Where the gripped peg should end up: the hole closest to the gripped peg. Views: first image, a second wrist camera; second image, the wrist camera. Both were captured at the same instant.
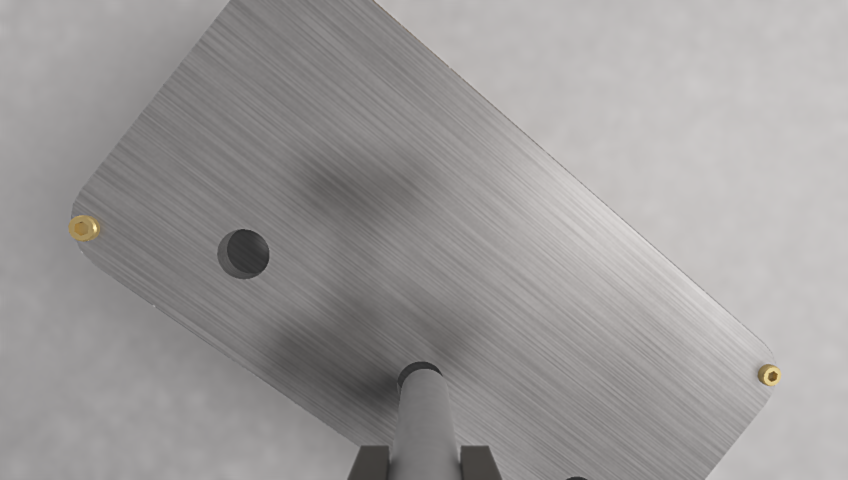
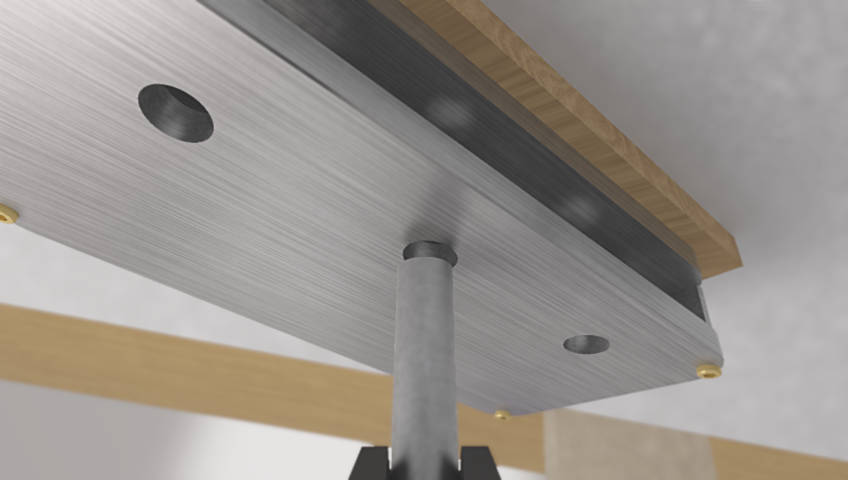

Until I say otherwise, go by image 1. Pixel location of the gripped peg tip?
x=424, y=392
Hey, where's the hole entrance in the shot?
x=420, y=384
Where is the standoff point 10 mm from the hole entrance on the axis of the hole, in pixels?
x=425, y=403
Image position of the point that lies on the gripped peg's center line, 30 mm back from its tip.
x=424, y=454
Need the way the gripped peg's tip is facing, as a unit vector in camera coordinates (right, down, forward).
[0.00, -0.01, 1.00]
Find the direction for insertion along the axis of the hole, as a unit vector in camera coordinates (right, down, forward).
[-0.12, -0.10, 0.99]
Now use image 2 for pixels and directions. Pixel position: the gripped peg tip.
x=424, y=270
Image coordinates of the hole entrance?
x=430, y=257
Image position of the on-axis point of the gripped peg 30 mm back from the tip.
x=424, y=441
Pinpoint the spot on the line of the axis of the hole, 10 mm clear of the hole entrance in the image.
x=423, y=302
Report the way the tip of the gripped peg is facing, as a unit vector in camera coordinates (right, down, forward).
[0.00, -0.86, 0.52]
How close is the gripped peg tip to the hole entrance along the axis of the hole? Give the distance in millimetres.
3.4 mm
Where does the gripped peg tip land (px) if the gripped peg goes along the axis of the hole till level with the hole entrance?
x=427, y=255
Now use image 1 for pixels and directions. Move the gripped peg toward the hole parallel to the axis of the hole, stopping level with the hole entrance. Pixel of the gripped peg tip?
x=423, y=386
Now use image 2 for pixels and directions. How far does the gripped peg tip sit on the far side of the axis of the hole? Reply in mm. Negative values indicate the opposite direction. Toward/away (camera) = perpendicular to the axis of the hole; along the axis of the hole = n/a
-0.4
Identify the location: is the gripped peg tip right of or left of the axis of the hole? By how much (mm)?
left, 0.6 mm
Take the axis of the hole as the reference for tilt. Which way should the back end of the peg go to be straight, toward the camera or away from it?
Toward the camera, by 5°.
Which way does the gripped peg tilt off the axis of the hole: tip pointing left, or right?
left
